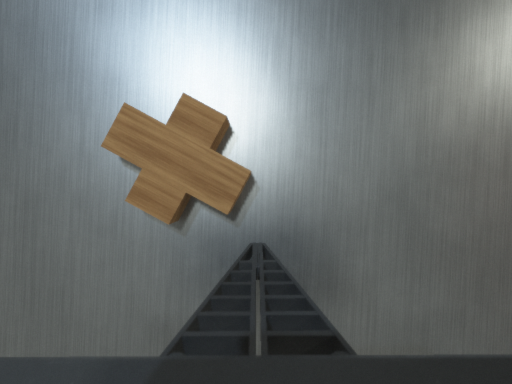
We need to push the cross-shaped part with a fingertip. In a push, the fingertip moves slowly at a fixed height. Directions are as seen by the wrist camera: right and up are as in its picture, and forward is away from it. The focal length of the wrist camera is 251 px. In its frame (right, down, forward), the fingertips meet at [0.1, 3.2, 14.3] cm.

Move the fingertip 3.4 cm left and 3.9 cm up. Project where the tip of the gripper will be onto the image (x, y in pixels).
[197, 180]

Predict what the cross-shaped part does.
It slides along with almost no turn.

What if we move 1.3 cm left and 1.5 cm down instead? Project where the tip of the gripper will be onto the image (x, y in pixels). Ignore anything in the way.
[233, 274]

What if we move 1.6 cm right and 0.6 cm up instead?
[285, 237]
